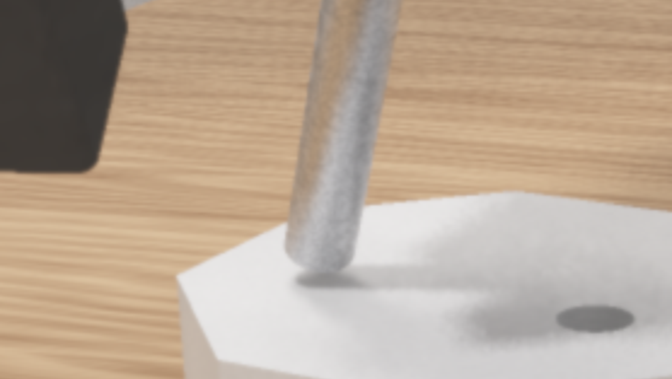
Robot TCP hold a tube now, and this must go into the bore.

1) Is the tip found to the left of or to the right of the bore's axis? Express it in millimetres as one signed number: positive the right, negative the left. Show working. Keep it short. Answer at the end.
Tip at x=319, y=248, bore at x=595, y=318
Gap along the axis ≈ 3.8 mm
Pushed straight in, it lands at x=321, y=280
Its miss has a component of 272.7 px to the left
Scale that way ≈ 9.4 px/mm
Offset = 272.7 / 9.4 = 29.0 mm
Answer: -29.0
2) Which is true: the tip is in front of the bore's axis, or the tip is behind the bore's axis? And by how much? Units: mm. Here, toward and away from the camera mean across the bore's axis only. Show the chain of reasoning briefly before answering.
Tip at x=319, y=248, bore at x=595, y=318
Gap along the axis ≈ 3.8 mm
Pushed straight in, it lands at x=321, y=280
Its miss has a component of 43.9 px away from the viewer
Scale that way ≈ 3.15 px/mm
Offset = 43.9 / 3.15 = 13.9 mm
Answer: Behind, 13.9 mm
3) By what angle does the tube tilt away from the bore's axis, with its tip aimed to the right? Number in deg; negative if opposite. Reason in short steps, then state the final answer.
Tip at x=319, y=248
20 mm back along its center line: x=344, y=104
If it were straight, that would be at x=310, y=67
The difference has a component of 37.0 px to the right
At about 9.75 px/mm, that's 37.0 / 9.75 = 3.8 mm
Its upper end leans asin(3.8 / 20) = 11° that way, so its tip points to the left
Answer: -11
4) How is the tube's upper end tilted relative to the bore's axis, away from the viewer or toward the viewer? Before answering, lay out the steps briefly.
If it were straight, the tube would be seen about 72° from end-on
It's seen about 48° from end-on
Its upper end leans 72 - 48 = 24° toward the viewer, so its tip points away from the viewer
Answer: Toward
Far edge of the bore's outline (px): x=592, y=305
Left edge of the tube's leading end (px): x=284, y=243
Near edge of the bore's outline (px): x=598, y=332
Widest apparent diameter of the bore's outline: 79 px
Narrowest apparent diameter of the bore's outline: 27 px
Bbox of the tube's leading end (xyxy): [284, 224, 355, 272]
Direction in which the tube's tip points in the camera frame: [-0.22, 0.70, 0.68]
